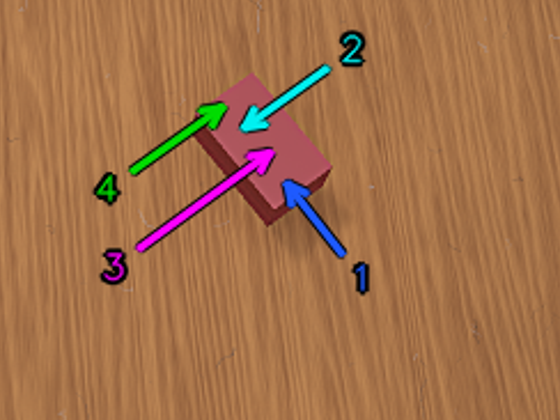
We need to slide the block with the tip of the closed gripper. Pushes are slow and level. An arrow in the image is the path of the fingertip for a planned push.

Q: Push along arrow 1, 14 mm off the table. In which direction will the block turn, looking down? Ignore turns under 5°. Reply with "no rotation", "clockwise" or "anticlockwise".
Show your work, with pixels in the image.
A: The push goes from (341, 253) to (287, 184).
In the image, it goes mostly up.
The center of mass is at (260, 150).
The push's line passes through the center of mass.
Pushing up, through the center of mass, slides it with almost no turn.
Answer: no rotation
